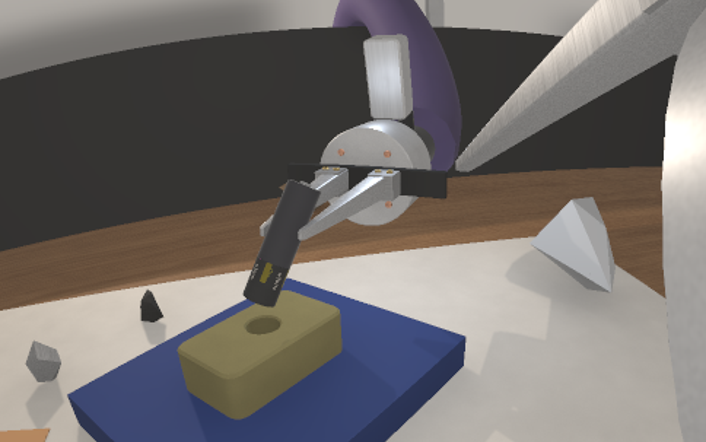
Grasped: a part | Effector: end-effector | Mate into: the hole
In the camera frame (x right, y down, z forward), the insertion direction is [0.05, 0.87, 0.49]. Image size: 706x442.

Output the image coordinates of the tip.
(258, 300)
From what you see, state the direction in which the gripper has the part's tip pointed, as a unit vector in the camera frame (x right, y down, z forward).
[-0.39, 0.90, 0.22]
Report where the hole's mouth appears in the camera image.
(262, 324)
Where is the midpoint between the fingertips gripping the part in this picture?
(280, 234)
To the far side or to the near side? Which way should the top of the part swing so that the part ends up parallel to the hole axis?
Near side
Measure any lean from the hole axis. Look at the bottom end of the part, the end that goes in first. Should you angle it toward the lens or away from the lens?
away
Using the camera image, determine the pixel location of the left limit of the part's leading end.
(242, 294)
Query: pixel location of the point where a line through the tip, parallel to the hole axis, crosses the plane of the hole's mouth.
(262, 326)
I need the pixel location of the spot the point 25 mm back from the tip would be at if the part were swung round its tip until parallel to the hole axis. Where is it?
(252, 256)
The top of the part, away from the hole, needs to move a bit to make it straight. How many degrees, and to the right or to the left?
28° to the left
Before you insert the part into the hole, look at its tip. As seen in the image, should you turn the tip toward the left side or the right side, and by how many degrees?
The right side, 28 degrees
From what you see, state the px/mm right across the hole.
1.8
